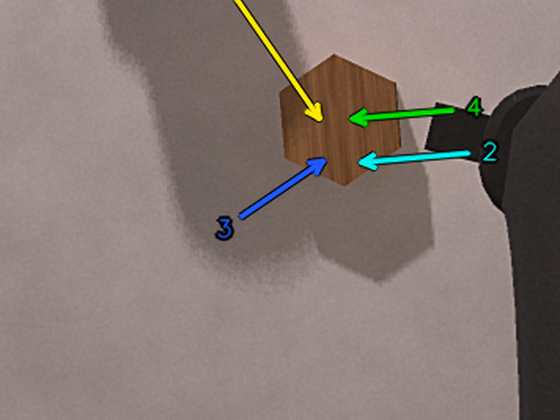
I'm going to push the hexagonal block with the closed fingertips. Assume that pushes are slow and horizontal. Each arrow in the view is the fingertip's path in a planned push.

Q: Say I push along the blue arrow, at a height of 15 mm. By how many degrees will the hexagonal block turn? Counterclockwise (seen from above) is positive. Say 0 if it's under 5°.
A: 12

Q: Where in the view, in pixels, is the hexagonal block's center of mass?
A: [341, 119]

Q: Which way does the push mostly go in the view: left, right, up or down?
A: right

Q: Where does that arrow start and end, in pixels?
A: From [241, 216] to [323, 161]
